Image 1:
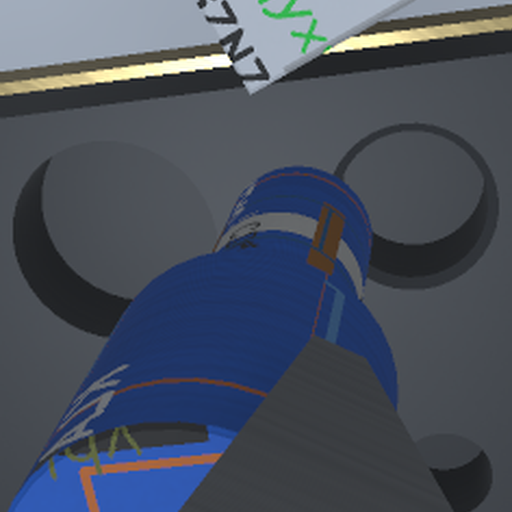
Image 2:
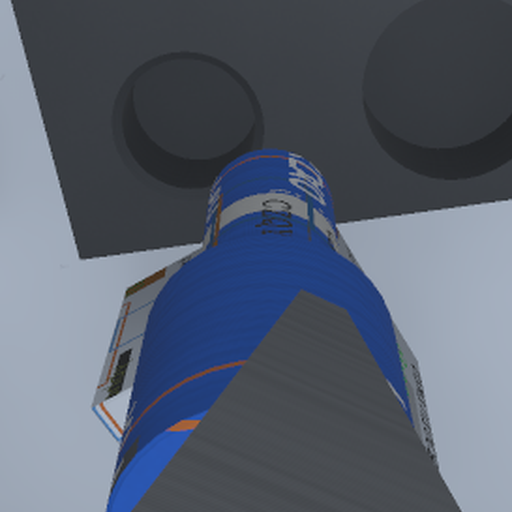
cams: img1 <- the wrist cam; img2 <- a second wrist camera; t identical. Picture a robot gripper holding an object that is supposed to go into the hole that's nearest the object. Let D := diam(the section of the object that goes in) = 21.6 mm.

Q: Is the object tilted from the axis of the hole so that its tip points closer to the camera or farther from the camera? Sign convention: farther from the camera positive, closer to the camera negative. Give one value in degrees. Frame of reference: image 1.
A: -0.5
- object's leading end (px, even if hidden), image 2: (270,205)
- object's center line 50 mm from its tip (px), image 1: (257,369)
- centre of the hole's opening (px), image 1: (412,209)
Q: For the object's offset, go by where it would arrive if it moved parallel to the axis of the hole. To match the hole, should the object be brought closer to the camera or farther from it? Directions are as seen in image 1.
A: Farther
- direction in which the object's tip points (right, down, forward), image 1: [0.07, -0.45, 0.89]
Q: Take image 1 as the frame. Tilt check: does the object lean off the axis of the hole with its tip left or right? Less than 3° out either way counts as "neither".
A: neither
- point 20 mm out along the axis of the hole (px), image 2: (179,162)
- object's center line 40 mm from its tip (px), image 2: (270,302)
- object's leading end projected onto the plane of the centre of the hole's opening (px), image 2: (273,152)
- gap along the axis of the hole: 28.9 mm
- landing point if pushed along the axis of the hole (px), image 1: (316,178)
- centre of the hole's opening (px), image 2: (188,128)
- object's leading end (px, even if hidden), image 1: (301,232)
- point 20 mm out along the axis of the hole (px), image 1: (410,246)
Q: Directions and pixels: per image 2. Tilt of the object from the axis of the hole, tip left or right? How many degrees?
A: left, 0.8°
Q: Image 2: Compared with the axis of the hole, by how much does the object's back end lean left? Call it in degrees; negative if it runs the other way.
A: -0.8
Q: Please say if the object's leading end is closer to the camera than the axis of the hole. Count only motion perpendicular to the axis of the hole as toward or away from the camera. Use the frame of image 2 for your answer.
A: no
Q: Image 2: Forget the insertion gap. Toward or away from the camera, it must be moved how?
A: Toward the camera
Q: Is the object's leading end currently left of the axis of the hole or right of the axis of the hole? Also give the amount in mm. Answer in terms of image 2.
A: right, 17.1 mm
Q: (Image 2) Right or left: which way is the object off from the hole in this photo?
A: It's off to the right.
